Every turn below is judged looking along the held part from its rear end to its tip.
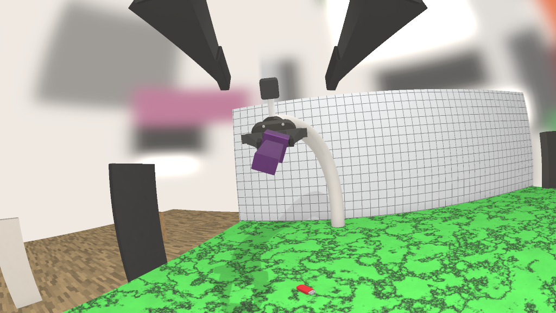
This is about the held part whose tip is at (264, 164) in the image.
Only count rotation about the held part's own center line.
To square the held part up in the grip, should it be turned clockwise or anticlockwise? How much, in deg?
Clockwise, 20.8°
